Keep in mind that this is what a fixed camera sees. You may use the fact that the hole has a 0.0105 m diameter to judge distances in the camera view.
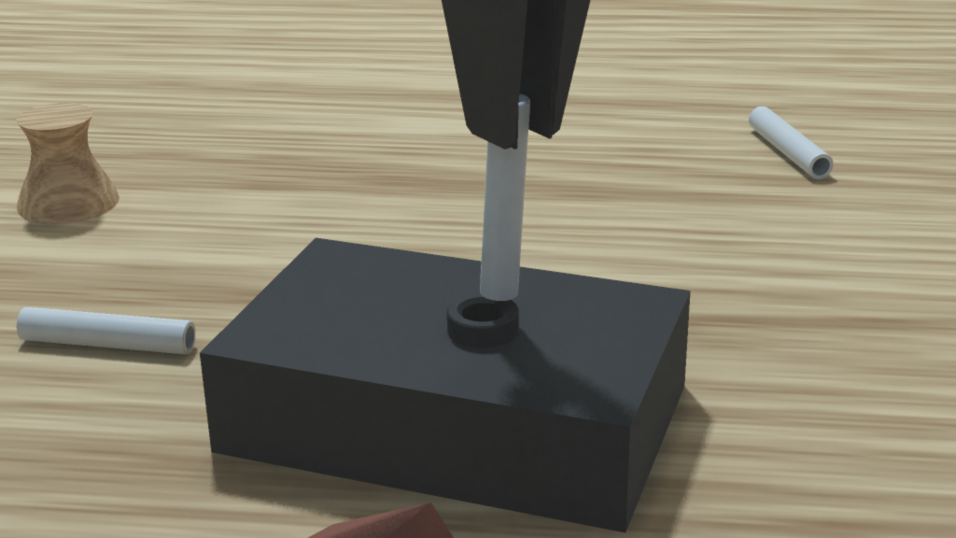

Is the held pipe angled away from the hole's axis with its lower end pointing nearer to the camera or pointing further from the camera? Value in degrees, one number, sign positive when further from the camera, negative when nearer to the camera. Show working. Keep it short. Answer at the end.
If it were straight, the held pipe would be seen about 62° from end-on
It's seen about 64° from end-on
Its upper end leans 64 - 62 = 2° further from the camera, so its lower end points nearer to the camera
Final answer: -2
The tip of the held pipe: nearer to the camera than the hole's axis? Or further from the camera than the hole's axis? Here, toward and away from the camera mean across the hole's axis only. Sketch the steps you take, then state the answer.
Lower end at (498,292), hole at (482,309)
Gap along the axis ≈ 3.2 mm
Pushed straight in, it lands at (499,303)
Its miss has a component of 5.2 px further from the camera
Scale that way ≈ 1.95 px/mm
Offset = 5.2 / 1.95 = 2.7 mm
Final answer: further
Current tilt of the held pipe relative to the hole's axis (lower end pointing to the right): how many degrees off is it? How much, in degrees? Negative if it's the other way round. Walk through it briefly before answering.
Lower end at (498,292)
30 mm back along its center line: (505,178)
If it were straight, that would be at (498,179)
The difference has a component of 7.5 px to the right
At about 4.23 px/mm, that's 7.5 / 4.23 = 1.8 mm
Its upper end leans asin(1.8 / 30) = 3° that way, so its lower end points to the left
Final answer: -3
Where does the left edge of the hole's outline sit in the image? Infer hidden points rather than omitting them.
(461,309)
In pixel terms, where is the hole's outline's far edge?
(482,299)
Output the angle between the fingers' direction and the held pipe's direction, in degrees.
3
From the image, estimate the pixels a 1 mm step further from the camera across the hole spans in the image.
2.0
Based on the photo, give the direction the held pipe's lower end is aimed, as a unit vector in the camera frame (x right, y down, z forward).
[-0.05, 0.90, 0.43]
